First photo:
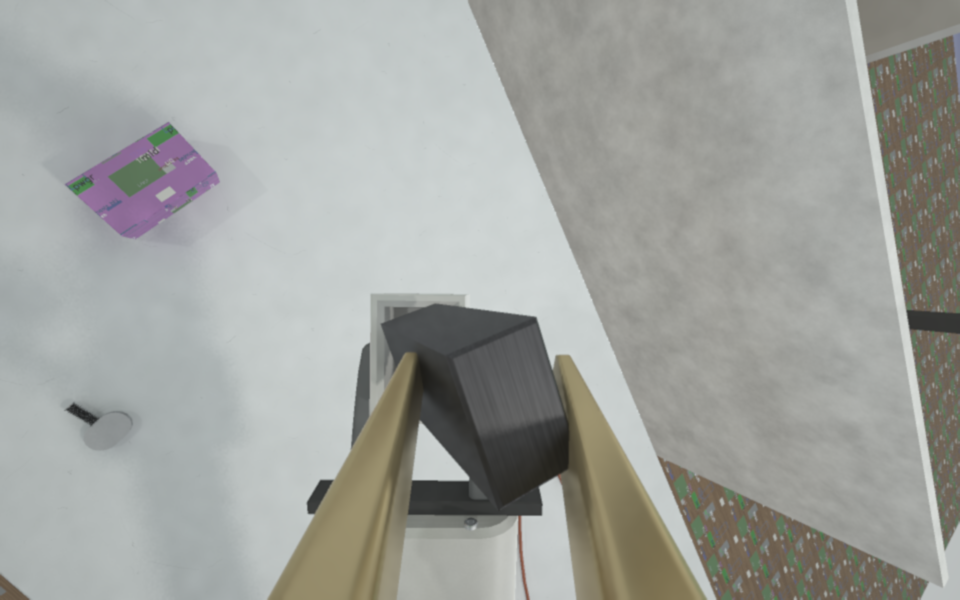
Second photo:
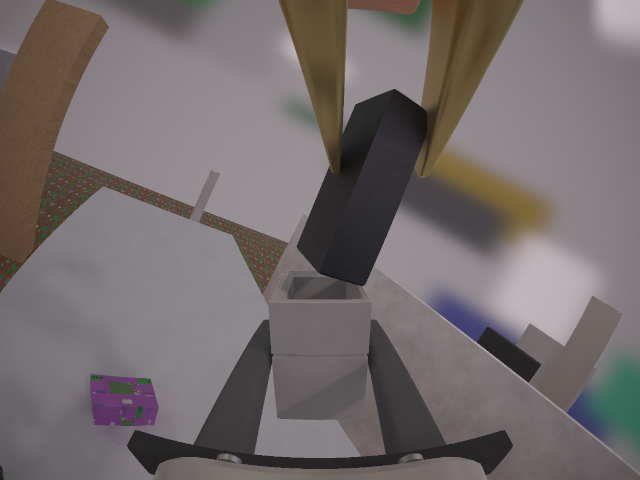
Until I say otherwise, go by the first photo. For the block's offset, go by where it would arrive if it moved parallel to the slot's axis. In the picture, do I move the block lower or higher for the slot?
Move it lower in the picture.
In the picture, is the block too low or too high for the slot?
It's too high in the picture.
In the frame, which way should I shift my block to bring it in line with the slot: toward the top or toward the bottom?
bottom
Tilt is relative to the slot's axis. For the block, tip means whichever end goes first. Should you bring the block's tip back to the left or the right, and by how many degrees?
The right, 22.2°
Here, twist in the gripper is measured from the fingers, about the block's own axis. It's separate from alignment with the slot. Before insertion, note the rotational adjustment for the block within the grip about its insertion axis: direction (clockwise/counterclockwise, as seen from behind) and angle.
Clockwise, 20.0°
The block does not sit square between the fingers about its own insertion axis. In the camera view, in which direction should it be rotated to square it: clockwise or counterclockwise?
Clockwise
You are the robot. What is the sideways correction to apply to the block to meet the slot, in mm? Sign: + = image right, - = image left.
-2 mm
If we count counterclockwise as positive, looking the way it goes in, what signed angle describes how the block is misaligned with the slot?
20.0°
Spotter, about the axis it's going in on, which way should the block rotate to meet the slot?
Clockwise
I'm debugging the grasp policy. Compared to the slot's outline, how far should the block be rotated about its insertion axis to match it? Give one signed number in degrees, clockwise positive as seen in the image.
20.0°
